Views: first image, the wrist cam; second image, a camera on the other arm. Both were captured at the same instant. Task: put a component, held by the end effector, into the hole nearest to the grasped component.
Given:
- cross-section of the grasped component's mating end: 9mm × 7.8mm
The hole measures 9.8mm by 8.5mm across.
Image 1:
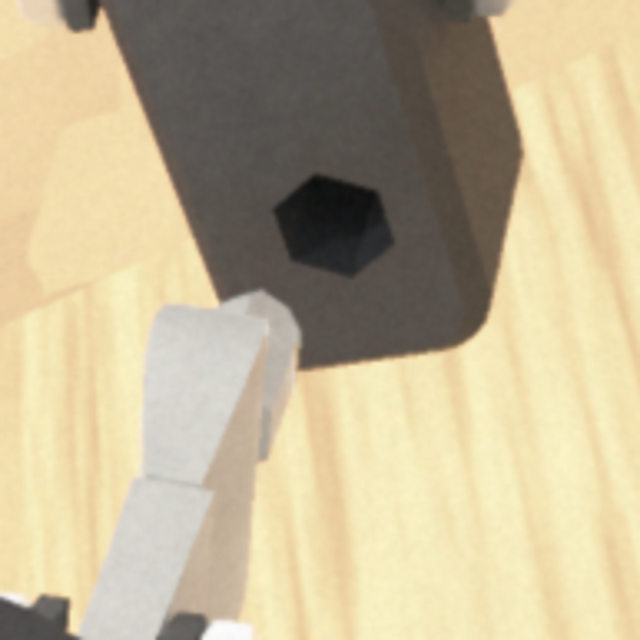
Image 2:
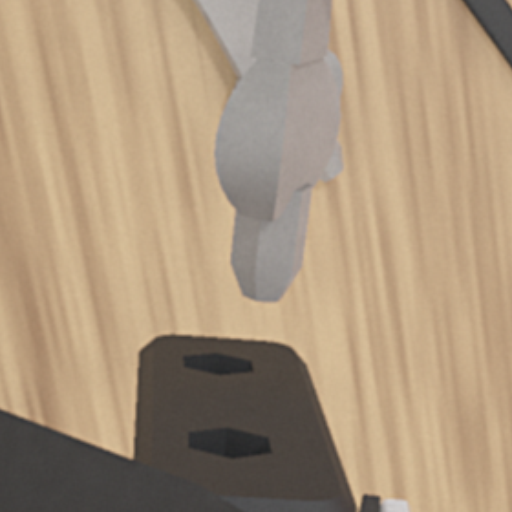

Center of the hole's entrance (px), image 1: [333, 226]
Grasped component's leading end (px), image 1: [259, 317]
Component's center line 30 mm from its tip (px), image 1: [160, 574]
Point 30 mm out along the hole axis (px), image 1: [258, 487]
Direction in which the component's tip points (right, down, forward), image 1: [0.26, -0.72, 0.65]
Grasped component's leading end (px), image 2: [262, 296]
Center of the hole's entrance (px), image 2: [218, 363]
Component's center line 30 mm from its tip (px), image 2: [293, 30]
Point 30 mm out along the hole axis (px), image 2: [238, 105]
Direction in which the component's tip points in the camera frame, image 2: [-0.11, 0.87, 0.48]
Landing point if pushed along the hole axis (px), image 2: [256, 363]
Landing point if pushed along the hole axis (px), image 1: [279, 250]
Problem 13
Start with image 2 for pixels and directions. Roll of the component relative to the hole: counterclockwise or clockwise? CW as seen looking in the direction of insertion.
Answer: Clockwise
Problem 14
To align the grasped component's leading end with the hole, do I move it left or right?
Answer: Left
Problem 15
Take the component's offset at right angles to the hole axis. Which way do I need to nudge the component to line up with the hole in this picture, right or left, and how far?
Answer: Left, 4.7 mm
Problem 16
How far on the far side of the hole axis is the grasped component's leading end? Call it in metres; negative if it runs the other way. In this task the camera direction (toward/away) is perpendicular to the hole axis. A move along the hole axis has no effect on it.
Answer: 0.0017
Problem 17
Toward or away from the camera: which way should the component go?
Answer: Toward the camera
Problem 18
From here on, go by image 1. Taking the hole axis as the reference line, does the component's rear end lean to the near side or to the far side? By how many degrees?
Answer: Near side, 2 deg
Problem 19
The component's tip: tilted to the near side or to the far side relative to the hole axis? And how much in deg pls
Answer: Far side, 2 deg
